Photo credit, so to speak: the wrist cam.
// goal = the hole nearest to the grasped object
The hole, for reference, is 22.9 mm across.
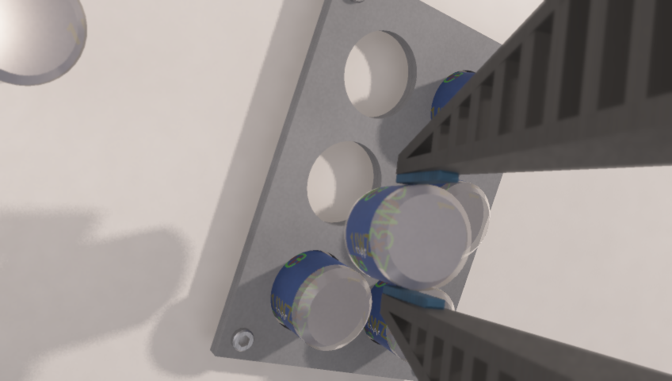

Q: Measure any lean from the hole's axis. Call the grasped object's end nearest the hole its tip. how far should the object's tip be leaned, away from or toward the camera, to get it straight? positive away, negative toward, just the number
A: -17°
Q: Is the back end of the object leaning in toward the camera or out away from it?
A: toward
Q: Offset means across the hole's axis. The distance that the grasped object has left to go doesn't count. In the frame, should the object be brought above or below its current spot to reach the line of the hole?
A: Above
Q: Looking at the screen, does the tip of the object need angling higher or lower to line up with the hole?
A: Higher
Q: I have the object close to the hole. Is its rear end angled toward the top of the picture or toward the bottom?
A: Top
